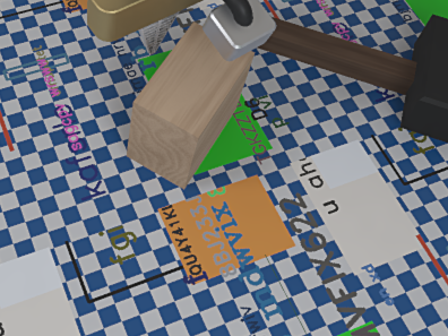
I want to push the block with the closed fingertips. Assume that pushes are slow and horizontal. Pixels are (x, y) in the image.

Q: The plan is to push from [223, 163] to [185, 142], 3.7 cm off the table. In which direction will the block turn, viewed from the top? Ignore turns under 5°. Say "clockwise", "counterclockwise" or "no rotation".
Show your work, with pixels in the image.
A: In the image, it goes mostly left.
The center of mass is at [188, 105].
The push's line passes below the center of mass.
Pushing left, below the center of mass, turns it clockwise.
Answer: clockwise
